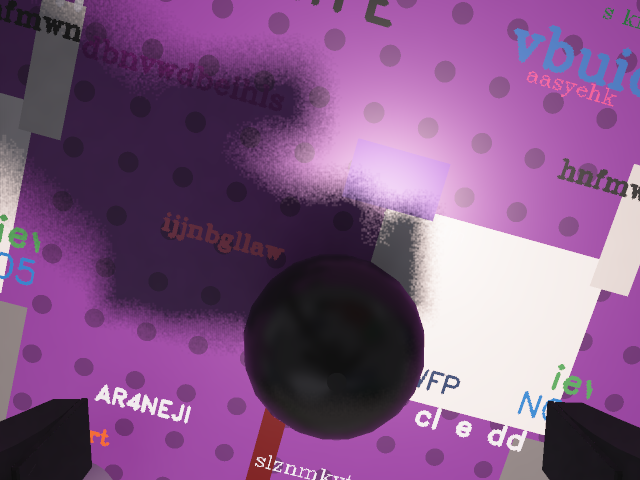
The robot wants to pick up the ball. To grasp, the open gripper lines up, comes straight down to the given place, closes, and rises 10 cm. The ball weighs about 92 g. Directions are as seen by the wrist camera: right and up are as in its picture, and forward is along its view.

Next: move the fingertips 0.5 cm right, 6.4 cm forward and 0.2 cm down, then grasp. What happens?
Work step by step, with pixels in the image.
Open fingertips: [194, 365] and [473, 367]
Their height above the table: 5.6 cm
Way in: clear.
The fingers overlap it by 1.0 cm from their tips.
They meet a corner or a slope.
That's too steep for friction to hold.
Answer: It slips out of the fingers as they lift.
